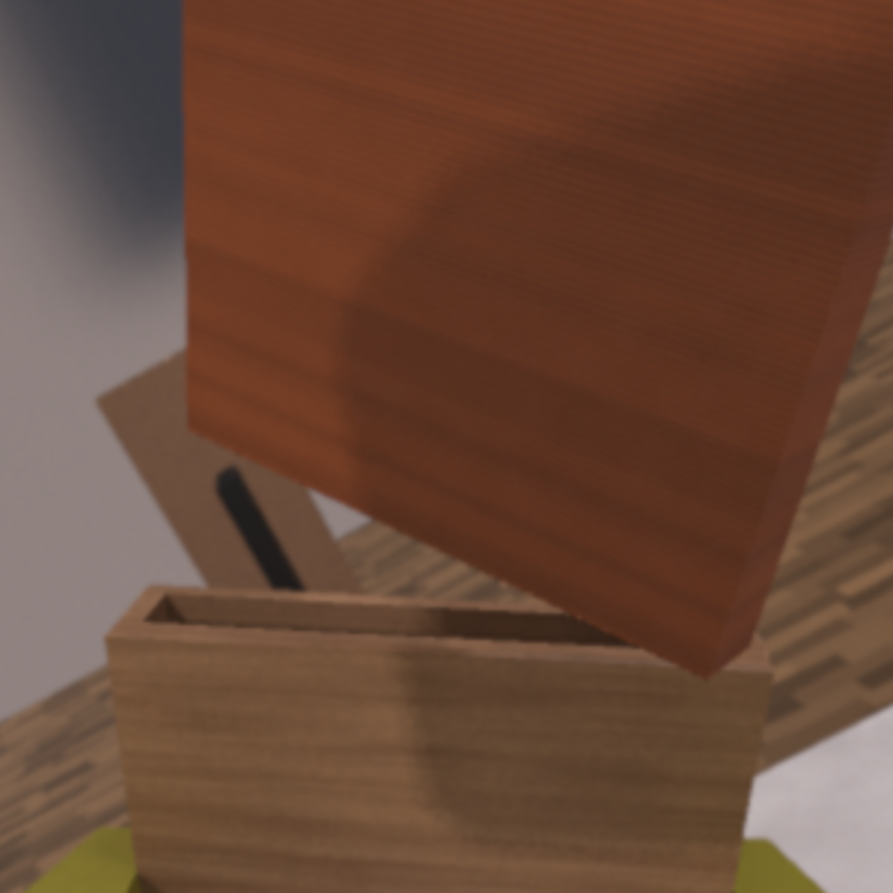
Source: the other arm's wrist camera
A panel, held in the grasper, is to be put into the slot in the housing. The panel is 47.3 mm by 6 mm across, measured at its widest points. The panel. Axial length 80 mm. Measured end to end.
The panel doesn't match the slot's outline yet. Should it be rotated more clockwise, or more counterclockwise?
It should be rotated more counterclockwise.
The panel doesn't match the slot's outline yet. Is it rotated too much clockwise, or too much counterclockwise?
It's rotated too much clockwise.
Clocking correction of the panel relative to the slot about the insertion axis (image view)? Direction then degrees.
CCW 33 deg
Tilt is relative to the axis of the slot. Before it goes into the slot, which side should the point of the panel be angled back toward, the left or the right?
It should be angled back toward the right.
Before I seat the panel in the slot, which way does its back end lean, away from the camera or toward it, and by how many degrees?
Toward the camera, by 8 degrees.
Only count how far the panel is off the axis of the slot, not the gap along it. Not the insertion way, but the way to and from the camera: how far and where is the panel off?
7.1 mm too close to the camera
